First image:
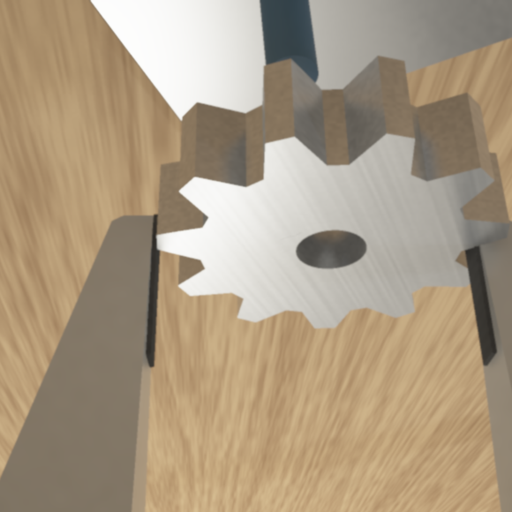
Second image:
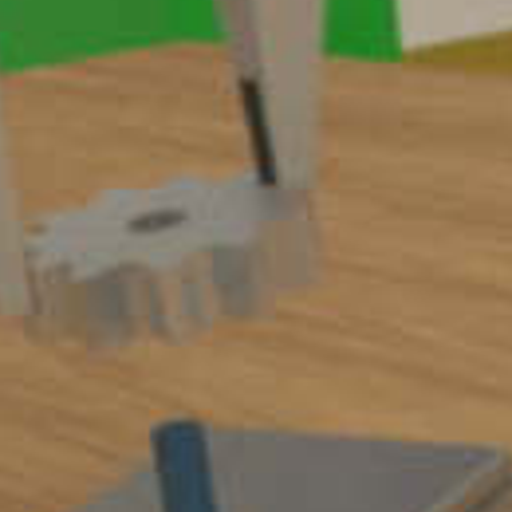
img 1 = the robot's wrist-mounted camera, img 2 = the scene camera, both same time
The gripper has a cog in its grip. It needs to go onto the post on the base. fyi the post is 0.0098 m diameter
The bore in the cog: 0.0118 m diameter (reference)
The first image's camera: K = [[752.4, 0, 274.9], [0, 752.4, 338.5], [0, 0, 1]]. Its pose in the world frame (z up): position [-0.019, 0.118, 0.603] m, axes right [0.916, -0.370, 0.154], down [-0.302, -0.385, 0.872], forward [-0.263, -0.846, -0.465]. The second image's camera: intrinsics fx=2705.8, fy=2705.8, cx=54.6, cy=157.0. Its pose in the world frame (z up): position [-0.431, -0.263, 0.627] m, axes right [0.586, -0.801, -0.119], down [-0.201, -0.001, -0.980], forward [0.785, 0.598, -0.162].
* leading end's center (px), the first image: (326, 181)
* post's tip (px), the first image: (292, 75)
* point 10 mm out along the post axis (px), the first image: (297, 116)
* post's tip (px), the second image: (176, 428)
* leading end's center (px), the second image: (171, 293)
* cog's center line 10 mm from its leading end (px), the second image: (160, 242)
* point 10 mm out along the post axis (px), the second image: (167, 377)
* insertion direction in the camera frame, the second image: [0.17, 0.96, 0.23]
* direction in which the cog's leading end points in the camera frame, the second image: [0.21, 0.94, 0.26]
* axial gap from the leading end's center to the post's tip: 25.0 mm
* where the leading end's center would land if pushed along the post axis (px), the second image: (193, 422)
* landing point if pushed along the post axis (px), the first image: (312, 75)
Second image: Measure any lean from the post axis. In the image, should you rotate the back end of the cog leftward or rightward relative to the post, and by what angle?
Rightward, 2°
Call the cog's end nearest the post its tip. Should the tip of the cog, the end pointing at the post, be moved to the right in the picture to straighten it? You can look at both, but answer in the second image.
No
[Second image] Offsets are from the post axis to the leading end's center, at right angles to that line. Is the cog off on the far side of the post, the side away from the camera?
Yes
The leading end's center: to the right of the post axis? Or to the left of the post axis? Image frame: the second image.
right
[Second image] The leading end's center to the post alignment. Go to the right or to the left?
left
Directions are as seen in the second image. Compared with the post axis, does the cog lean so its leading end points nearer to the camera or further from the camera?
further
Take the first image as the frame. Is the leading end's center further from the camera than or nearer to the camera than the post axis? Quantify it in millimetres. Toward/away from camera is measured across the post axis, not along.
further, 0.6 mm
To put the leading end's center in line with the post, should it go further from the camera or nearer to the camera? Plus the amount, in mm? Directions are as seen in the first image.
nearer, 0.6 mm
